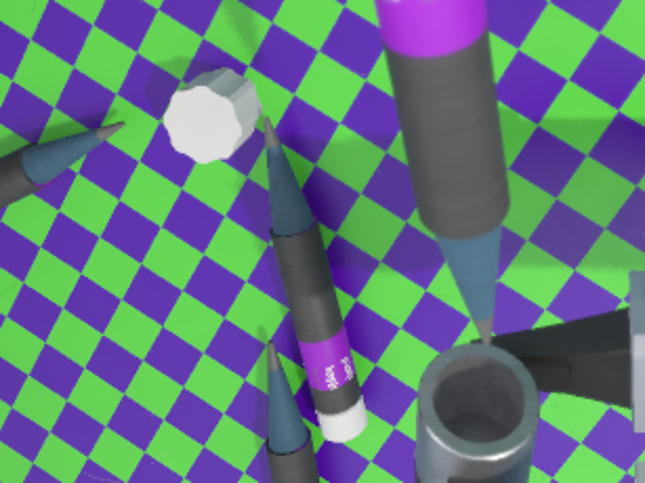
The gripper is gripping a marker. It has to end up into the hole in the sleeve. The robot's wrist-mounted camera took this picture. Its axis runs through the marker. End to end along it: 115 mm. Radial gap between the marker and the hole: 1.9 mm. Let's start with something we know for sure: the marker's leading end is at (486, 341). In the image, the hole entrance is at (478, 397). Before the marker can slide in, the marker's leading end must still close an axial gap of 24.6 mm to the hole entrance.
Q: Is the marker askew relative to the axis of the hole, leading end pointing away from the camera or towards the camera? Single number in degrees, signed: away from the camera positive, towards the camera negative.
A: -1
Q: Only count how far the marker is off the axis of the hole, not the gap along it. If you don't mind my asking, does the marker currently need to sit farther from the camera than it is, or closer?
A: farther
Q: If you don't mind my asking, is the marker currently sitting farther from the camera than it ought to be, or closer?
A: closer
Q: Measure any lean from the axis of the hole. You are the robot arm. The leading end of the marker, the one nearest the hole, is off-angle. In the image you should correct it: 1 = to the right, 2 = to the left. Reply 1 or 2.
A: 2
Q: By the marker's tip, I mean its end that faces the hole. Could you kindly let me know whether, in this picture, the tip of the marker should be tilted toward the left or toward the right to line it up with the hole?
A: The tip should be tilted toward the left.
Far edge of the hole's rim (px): (482, 355)
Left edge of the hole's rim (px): (432, 389)
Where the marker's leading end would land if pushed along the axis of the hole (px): (479, 411)
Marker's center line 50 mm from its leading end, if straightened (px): (505, 158)
